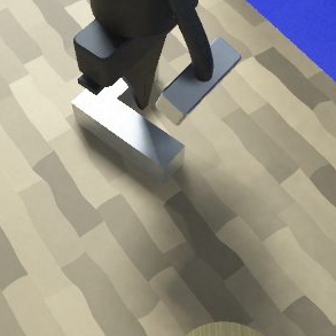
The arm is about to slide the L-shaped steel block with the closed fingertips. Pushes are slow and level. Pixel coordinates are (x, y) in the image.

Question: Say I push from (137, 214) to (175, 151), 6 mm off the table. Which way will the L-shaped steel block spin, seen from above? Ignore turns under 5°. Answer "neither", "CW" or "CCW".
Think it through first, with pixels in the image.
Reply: In the image, it goes mostly up.
The center of mass is at (127, 112). Projected to the push's height, it's at (127, 118).
The push's line passes right of the center of mass.
Pushing up, right of the center of mass, turns it counterclockwise.
Answer: CCW
